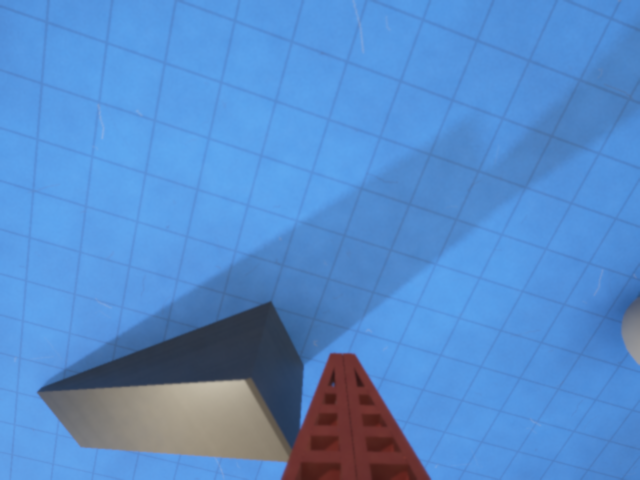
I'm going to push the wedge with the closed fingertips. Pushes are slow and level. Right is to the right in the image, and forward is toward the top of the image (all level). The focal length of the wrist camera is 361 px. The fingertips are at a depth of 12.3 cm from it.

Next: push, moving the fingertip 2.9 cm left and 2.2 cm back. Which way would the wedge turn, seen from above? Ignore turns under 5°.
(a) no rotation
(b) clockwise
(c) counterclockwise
b

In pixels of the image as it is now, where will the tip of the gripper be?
[259, 410]
